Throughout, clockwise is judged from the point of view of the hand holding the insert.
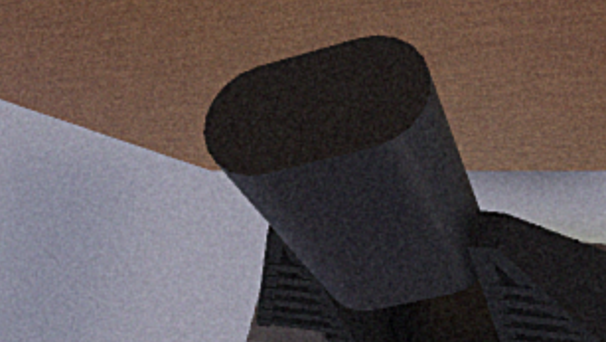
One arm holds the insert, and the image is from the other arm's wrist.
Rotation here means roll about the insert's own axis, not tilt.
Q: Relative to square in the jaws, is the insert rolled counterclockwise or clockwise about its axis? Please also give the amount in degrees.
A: clockwise, 19°
